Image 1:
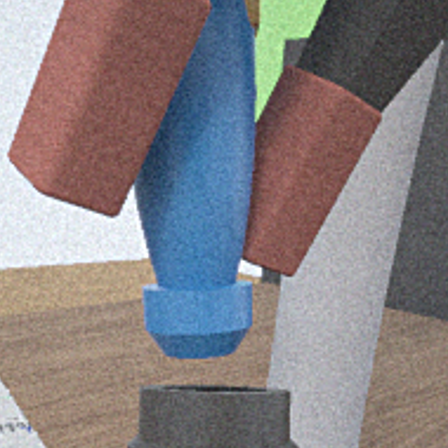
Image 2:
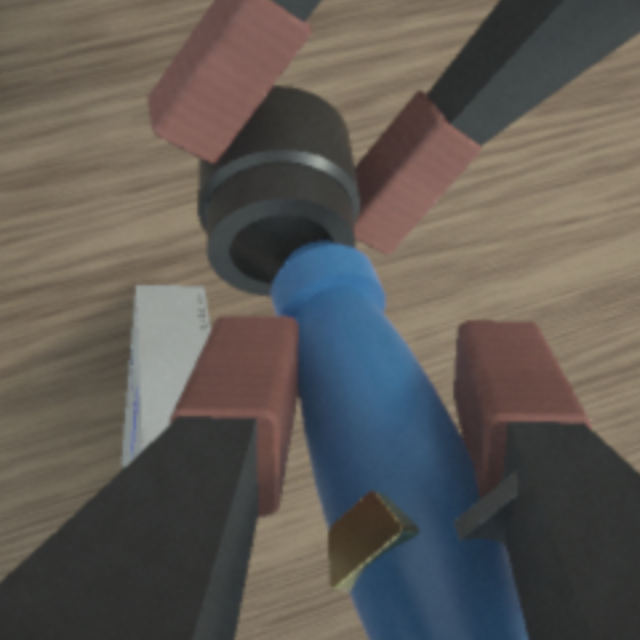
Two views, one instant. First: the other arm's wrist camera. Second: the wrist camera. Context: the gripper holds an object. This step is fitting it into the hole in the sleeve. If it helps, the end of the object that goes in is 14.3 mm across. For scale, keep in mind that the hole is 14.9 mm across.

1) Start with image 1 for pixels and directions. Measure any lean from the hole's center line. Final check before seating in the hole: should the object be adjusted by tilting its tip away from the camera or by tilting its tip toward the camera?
It should be adjusted by tilting its tip 11° toward the camera.
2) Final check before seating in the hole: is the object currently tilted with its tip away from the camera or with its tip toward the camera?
It is tilted with its tip 11° away from the camera.
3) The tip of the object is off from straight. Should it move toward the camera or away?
toward
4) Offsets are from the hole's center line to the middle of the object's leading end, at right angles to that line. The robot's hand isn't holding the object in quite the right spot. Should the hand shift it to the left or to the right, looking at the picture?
It should shift it to the right.
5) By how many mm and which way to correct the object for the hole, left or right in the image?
2.2 mm right
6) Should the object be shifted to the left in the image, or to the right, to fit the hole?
It should be shifted to the right.
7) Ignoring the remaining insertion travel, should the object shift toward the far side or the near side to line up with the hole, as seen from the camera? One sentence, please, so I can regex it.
It should shift toward the far side.
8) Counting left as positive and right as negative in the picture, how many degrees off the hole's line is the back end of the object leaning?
4°
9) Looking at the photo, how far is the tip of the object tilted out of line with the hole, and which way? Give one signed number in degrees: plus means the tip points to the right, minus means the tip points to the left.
4°
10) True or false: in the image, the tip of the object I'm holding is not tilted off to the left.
True
